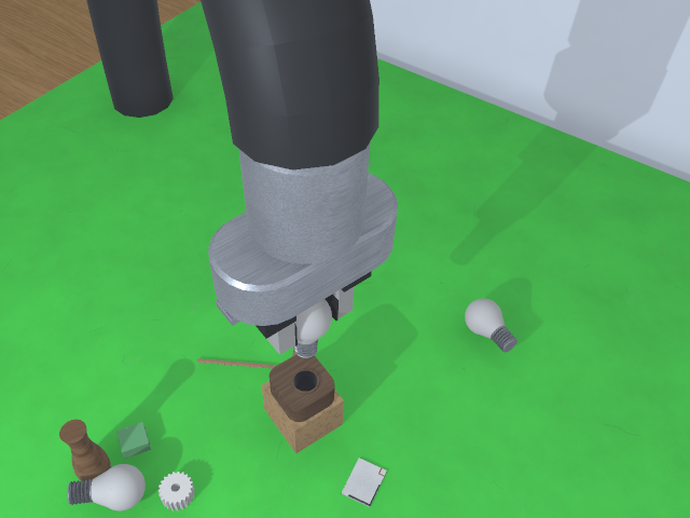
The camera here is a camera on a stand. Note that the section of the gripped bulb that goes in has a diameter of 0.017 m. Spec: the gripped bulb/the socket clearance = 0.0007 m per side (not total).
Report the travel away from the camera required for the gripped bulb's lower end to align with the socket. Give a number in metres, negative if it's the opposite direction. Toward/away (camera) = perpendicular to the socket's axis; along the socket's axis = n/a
0.000
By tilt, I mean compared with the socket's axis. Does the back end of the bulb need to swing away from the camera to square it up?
No
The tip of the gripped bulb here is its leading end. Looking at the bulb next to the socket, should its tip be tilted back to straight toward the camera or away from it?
Its tip should be tilted back away from the camera.
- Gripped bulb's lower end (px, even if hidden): (305, 349)
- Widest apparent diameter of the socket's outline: 24 px
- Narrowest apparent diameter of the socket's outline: 21 px
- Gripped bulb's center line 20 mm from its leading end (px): (306, 332)
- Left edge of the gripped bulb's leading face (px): (295, 349)
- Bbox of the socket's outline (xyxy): [293, 370, 317, 391]
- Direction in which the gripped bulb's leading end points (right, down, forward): [-0.07, 0.69, 0.72]
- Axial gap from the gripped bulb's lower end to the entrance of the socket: 0.043 m
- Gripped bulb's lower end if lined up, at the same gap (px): (304, 349)
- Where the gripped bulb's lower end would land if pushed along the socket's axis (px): (306, 380)
